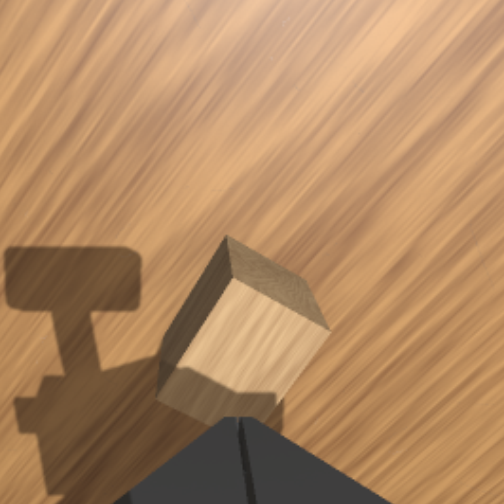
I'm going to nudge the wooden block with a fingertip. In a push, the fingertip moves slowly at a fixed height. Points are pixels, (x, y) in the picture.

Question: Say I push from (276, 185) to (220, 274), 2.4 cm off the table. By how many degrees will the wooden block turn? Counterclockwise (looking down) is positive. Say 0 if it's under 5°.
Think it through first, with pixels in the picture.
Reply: In the picture, it goes mostly down.
The center of mass is at (236, 334). Projected to the push's height, it's at (235, 328).
The push's line passes left of the center of mass.
Pushing down, left of the center of mass, turns it counterclockwise.
Answer: 30
